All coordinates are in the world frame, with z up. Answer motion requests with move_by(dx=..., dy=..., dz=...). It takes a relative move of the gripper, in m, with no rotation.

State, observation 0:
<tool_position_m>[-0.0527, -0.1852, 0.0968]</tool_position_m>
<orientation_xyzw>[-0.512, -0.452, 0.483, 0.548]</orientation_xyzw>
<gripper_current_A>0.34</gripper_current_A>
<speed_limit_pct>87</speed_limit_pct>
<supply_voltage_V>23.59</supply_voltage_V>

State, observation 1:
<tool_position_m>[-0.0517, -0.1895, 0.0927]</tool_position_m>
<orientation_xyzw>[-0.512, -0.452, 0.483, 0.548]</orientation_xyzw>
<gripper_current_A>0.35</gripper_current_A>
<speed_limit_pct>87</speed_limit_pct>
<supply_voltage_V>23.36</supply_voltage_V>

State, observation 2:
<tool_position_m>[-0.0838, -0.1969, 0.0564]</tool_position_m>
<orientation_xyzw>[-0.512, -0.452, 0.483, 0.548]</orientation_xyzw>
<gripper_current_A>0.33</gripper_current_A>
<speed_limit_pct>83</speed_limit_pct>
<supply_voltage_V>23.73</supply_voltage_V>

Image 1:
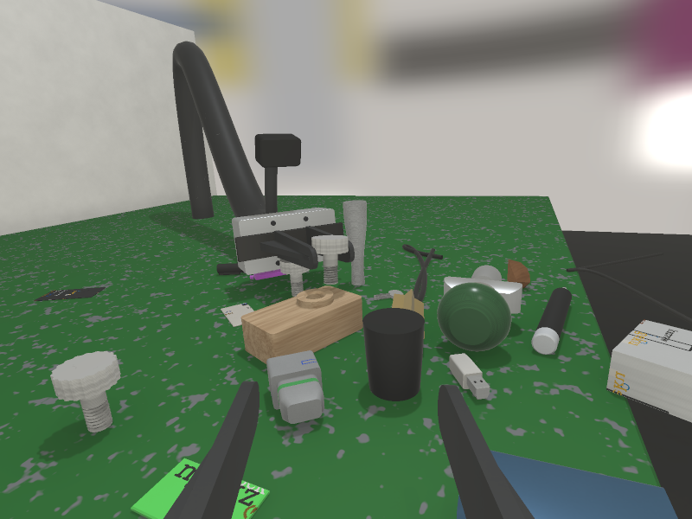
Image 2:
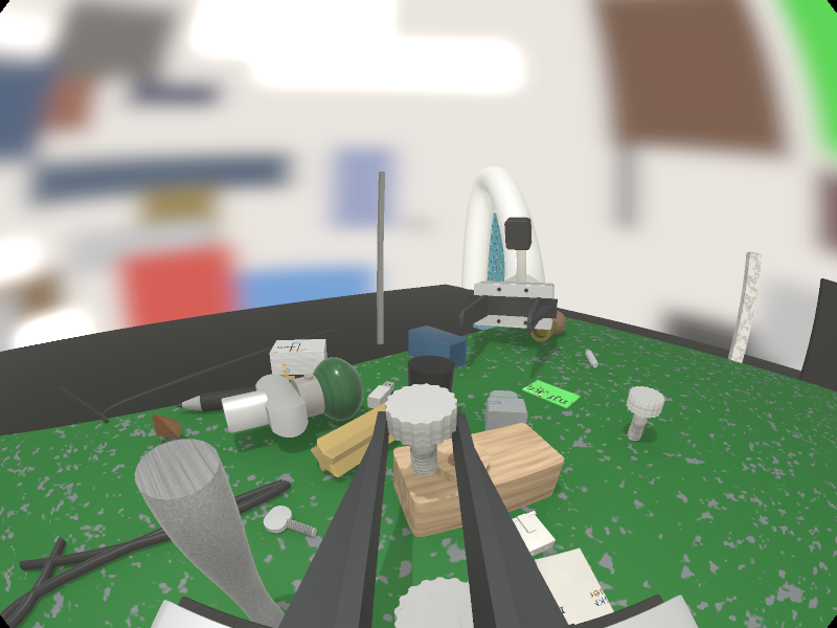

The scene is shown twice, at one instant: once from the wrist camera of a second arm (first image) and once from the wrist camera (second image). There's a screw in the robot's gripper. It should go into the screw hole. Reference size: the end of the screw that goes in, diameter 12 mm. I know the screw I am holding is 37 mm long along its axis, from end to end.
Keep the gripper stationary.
move_by(dx=0.0000, dy=0.0000, dz=0.0000)
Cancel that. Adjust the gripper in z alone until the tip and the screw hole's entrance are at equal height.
move_by(dx=0.0000, dy=0.0000, dz=-0.0028)
